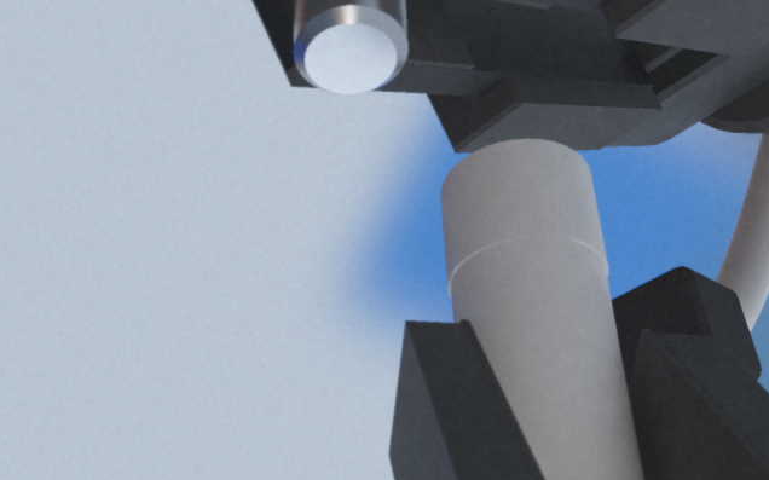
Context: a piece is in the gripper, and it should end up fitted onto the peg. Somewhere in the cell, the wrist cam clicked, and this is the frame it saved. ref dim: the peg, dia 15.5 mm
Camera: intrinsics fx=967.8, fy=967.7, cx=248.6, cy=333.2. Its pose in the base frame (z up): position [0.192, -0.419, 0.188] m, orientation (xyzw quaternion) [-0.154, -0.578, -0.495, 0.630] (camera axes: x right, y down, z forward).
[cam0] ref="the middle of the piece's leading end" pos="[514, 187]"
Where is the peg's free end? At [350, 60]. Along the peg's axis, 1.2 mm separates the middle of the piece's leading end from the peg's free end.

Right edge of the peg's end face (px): [396, 54]
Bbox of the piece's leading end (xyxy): [441, 137, 590, 232]
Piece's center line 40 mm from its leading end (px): [545, 421]
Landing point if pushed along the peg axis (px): [513, 182]
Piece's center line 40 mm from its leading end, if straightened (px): [544, 419]
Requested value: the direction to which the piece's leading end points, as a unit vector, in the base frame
[-0.99, -0.01, -0.14]
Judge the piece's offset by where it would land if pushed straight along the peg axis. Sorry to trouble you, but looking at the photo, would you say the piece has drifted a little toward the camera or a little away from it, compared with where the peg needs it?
away
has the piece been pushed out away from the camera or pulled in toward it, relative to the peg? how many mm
pushed out away from the camera, 28.5 mm
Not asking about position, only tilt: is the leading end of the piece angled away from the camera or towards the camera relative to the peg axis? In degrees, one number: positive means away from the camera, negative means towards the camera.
-1
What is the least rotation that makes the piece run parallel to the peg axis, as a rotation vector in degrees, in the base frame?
[0, 1, -1]
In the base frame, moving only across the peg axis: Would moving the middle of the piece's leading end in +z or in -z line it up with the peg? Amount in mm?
-z, 34.4 mm
